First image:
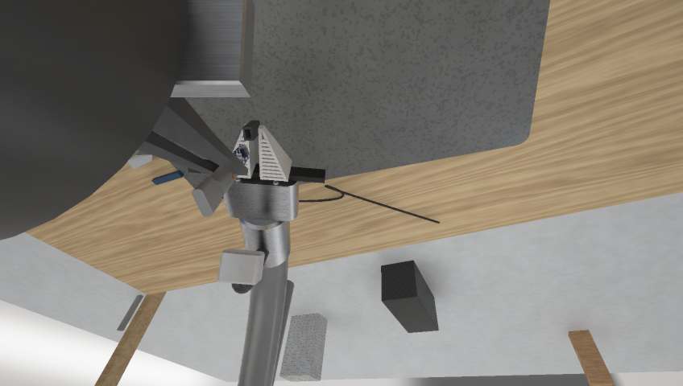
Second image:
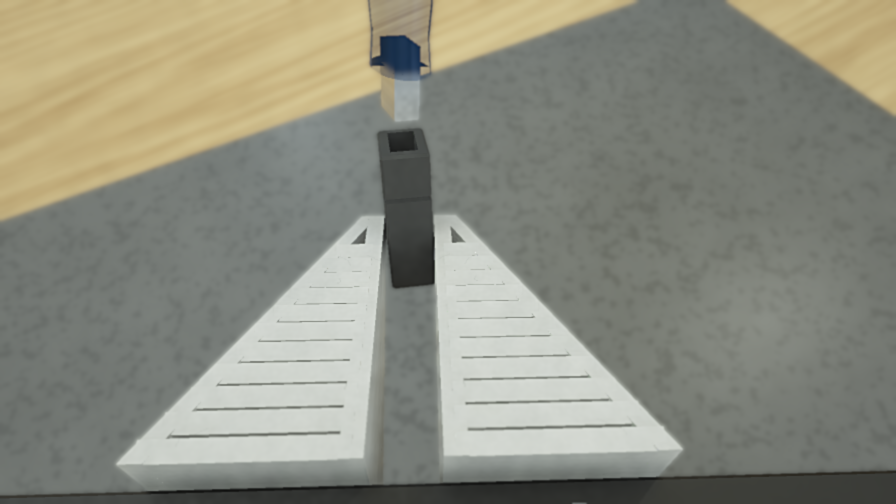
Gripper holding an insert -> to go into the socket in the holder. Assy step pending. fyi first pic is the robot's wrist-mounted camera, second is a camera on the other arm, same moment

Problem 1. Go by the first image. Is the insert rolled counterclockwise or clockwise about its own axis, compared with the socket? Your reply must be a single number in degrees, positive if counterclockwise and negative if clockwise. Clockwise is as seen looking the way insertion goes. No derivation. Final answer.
13
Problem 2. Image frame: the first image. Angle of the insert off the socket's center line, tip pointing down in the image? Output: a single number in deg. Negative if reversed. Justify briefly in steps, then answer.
Tip at x=245, y=150
50 mm back along its center line: x=226, y=173
If it were straight, that would be at x=221, y=176
The difference has a component of 2.3 px up in the image
At about 1.56 px/mm, that's 2.3 / 1.56 = 1.5 mm
Its rear end leans asin(1.5 / 50) = 2° that way, so its tip points down in the image
=> 2
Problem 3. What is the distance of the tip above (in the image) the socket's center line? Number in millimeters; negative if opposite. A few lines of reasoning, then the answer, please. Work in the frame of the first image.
Tip at x=245, y=150, socket at x=247, y=134
Gap along the axis ≈ 8.1 mm
Pushed straight in, it lands at x=249, y=146
Its miss has a component of 12.8 px down in the image
Scale that way ≈ 1.28 px/mm
Offset = 12.8 / 1.28 = 10.0 mm
=> -10.0
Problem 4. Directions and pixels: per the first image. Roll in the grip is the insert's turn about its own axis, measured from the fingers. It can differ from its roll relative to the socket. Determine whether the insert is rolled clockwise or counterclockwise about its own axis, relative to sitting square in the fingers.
counterclockwise
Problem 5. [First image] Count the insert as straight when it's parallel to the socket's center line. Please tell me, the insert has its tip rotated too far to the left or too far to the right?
Too far to the left.
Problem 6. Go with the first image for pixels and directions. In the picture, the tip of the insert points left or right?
left
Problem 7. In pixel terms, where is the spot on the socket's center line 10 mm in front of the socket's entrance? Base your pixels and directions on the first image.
x=243, y=137
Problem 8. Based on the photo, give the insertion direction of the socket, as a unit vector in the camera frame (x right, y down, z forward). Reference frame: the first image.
[0.00, -0.46, 0.89]
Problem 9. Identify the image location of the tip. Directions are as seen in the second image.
x=399, y=113
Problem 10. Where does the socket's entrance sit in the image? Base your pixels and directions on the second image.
x=402, y=141
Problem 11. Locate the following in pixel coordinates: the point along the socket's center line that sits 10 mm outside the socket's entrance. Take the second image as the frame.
x=397, y=73
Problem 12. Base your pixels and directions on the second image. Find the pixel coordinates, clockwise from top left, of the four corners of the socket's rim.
x=387, y=132, x=413, y=130, x=418, y=150, x=390, y=152
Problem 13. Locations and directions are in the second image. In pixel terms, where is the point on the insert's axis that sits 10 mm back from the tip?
x=399, y=30
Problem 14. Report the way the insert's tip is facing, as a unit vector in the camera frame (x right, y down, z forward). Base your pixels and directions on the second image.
[-0.04, 0.85, 0.53]
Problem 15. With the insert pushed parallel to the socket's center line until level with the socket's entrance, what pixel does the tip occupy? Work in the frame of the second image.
x=403, y=171
